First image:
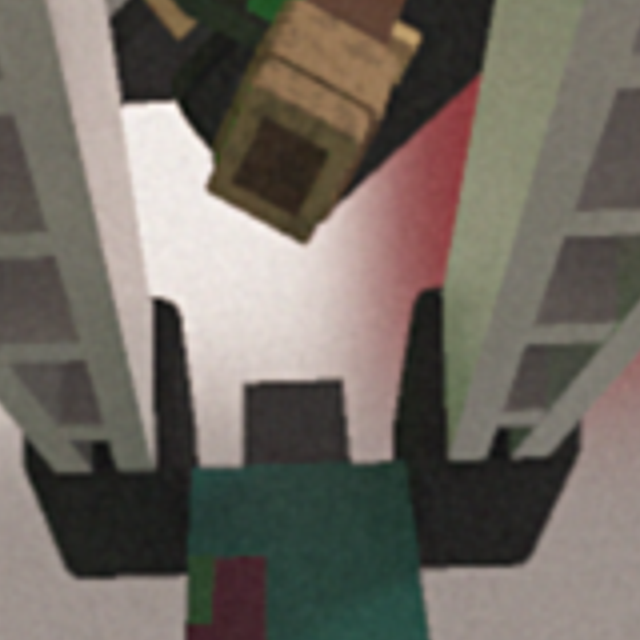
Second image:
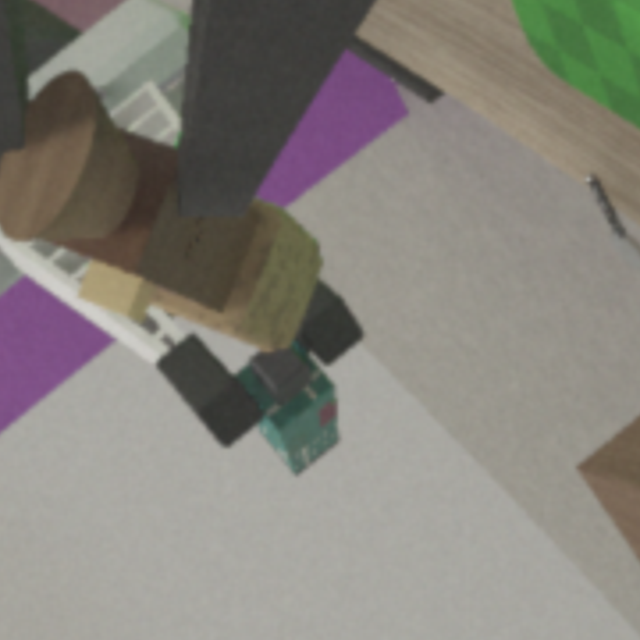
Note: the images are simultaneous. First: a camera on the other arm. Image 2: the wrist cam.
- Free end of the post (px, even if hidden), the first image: [292, 422]
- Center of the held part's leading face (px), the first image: [280, 167]
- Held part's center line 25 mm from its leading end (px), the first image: [312, 95]
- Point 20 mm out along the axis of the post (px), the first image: [288, 322]
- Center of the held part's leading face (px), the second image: [261, 286]
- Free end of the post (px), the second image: [278, 361]
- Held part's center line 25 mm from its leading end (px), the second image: [219, 259]
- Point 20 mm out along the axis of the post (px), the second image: [271, 340]
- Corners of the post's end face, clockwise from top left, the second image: [252, 359], [280, 336], [303, 364], [275, 386]
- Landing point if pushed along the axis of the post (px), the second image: [285, 370]
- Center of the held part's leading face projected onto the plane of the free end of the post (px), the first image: [293, 447]

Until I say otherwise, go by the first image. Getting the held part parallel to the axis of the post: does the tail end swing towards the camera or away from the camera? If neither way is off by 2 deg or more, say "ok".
ok

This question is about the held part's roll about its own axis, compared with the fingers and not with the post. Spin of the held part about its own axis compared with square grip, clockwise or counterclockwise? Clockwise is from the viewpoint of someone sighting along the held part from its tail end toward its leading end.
Clockwise

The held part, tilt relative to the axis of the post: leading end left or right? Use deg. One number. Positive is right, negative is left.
-10

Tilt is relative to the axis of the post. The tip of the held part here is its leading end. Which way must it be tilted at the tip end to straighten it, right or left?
right

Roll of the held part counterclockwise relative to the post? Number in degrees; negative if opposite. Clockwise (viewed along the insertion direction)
27

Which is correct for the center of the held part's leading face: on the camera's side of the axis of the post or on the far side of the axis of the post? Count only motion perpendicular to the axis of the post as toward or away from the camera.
Far side

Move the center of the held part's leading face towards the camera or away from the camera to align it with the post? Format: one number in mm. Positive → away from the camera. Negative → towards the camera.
-2.2

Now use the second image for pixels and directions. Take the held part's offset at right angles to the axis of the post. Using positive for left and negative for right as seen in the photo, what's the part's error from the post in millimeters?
-1.4 mm

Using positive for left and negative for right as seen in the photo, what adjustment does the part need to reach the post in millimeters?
+1.4 mm

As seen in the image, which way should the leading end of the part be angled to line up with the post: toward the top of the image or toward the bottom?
bottom
